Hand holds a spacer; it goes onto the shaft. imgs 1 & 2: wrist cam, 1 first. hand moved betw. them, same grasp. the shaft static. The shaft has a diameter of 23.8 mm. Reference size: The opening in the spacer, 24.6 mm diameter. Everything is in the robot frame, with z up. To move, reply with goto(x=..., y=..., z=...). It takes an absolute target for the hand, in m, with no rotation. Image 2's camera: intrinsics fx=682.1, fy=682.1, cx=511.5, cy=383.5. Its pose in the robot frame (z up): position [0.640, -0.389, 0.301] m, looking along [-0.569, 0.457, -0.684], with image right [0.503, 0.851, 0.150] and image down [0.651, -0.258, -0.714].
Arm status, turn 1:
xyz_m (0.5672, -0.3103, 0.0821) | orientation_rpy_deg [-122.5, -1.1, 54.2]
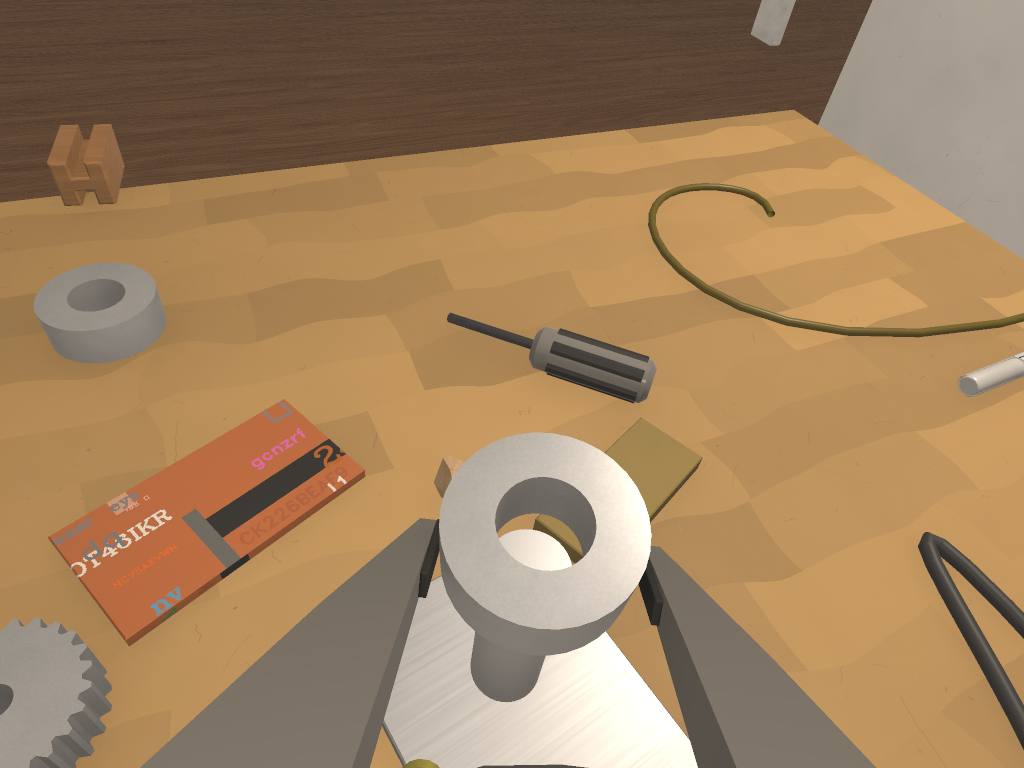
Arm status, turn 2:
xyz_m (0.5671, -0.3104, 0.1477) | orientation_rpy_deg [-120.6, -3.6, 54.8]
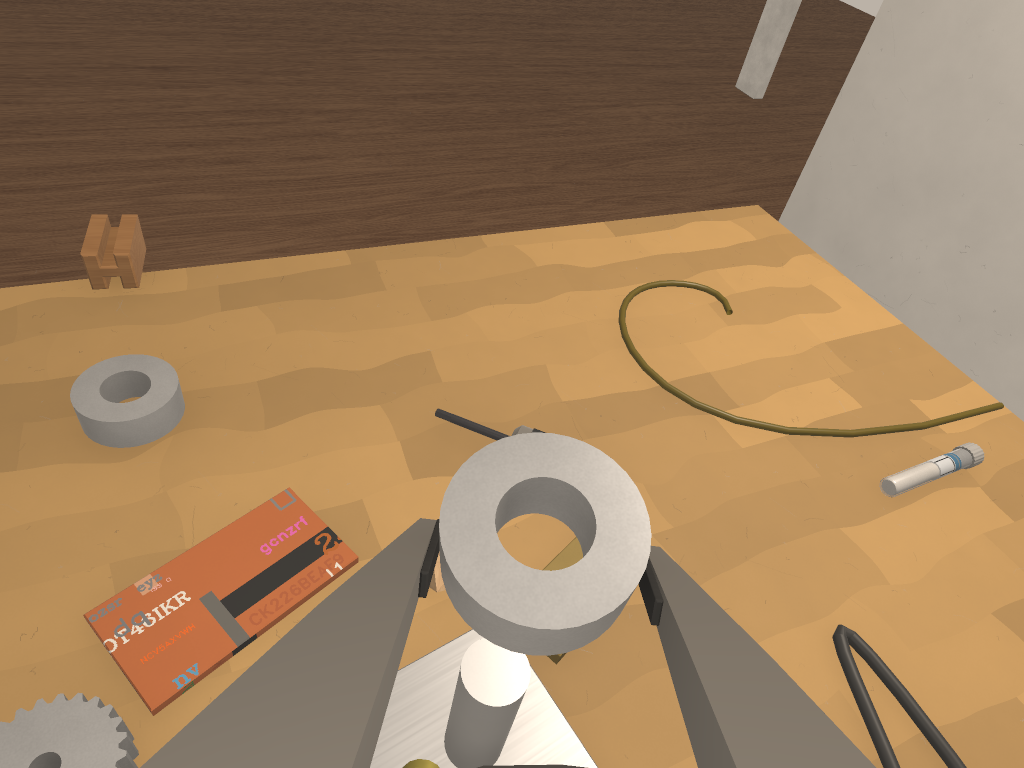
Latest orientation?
[-120.6, -3.6, 54.8]
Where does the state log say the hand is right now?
(0.5671, -0.3104, 0.1477)
